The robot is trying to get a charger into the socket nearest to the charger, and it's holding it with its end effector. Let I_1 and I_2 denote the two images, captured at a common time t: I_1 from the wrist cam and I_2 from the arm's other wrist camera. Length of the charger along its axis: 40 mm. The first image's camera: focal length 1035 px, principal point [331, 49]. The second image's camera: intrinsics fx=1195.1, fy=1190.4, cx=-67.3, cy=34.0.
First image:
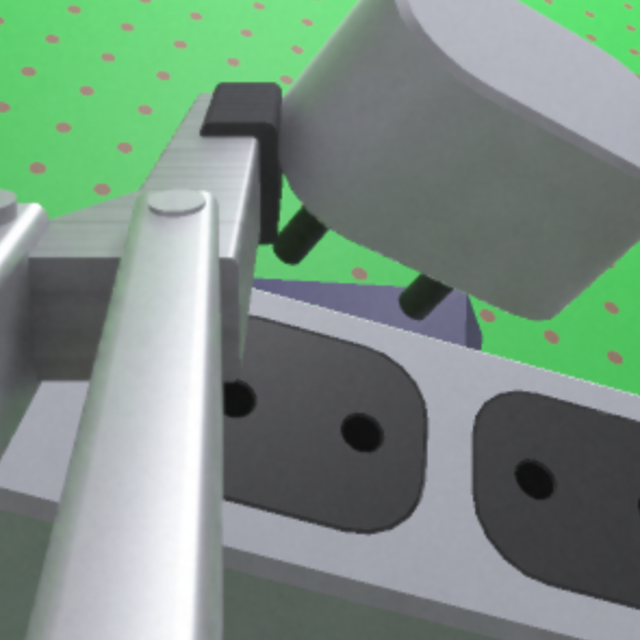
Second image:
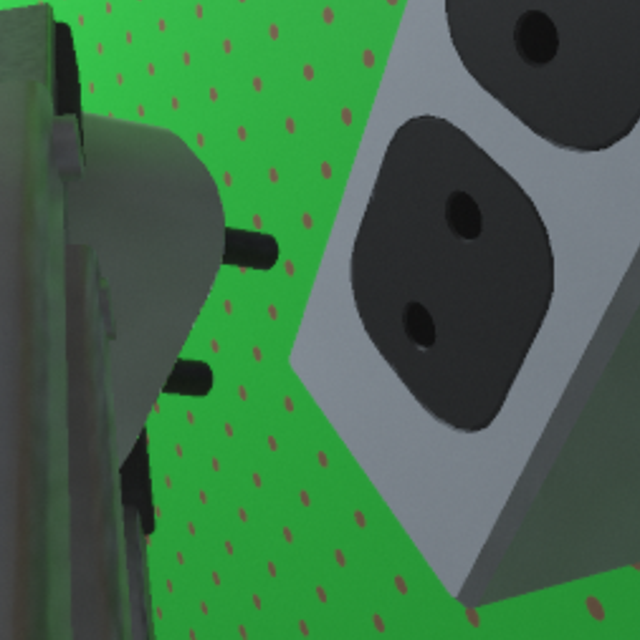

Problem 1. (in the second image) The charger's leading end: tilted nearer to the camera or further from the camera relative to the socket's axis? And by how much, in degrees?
11° further

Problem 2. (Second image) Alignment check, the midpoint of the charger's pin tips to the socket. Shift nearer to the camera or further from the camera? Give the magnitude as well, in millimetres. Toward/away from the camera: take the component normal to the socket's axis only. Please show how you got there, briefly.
The second image: leading end at [236, 317], socket at [440, 273]
The first image: leading end at [348, 281], socket at [298, 415]
Let g be the gap along the axis, d the offset away from the second image's camera, and s the offset downward in the second image
s ≈ 0.8 mm
In the second image it looks 23.7 mm out along the axis: 0.8 g + 0.6 d = 23.7
In the first image it looks -0.9 mm across the axis (right is positive): -0.88 d - 0.47 s = -0.9
Solving: g = 29.2 mm, d = 0.6 mm
=> 0.6 mm nearer

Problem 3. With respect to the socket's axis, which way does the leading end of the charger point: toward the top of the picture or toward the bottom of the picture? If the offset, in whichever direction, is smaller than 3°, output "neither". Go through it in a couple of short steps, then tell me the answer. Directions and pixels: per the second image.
Leading end at [236, 317]
10 mm back along its center line: [167, 307]
If it were straight, that would be at [162, 331]
The difference has a component of 21.7 px toward the top of the picture
At about 8.74 px/mm, that's 21.7 / 8.74 = 2.5 mm
Its back end leans asin(2.5 / 10) = 14° that way, so its leading end points toward the bottom of the picture
=> Down

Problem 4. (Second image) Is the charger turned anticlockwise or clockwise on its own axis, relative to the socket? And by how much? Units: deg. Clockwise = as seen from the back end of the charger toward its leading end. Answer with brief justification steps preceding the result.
Across its leading end, its midline runs from [198, 392] to [277, 238]
Matched to the socket, that would run from [193, 383] to [283, 245]
So it's rolled about 7° anticlockwise
=> 7° anticlockwise
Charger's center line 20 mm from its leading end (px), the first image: [443, 180]
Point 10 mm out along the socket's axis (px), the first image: [317, 373]
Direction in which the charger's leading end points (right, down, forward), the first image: [-0.55, 0.70, 0.46]
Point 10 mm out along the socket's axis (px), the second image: [373, 285]
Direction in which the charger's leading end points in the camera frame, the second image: [0.91, 0.20, 0.36]
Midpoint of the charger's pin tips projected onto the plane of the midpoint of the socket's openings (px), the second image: [439, 280]
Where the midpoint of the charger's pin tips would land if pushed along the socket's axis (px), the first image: [292, 415]

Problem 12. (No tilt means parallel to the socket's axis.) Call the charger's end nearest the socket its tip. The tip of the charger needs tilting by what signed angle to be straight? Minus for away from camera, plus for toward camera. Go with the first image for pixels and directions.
-8°

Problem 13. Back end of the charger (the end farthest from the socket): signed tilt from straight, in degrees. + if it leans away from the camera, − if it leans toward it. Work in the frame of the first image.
8°

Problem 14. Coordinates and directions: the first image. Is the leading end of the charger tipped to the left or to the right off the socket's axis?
Left
